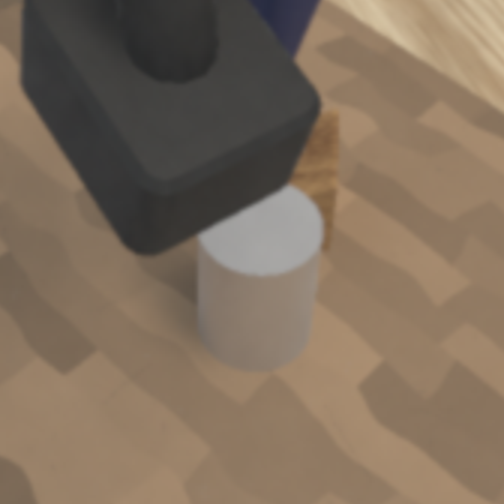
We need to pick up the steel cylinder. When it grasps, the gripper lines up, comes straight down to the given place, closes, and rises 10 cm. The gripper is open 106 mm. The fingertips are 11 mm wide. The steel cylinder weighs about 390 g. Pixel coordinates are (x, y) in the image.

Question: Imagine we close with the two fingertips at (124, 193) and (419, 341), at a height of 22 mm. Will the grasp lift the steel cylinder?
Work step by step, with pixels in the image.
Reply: Way in: clear.
The fingers overlap it by 27 mm from their tips.
Width at the pads: 35 mm
Once gripped, the pads press on it about 5° from head-on.
Weight: about 390 g
Center of mass: (257, 276), 7 mm horizontally from the middle of where it's gripped
The pads can hold that.
Answer: Yes.
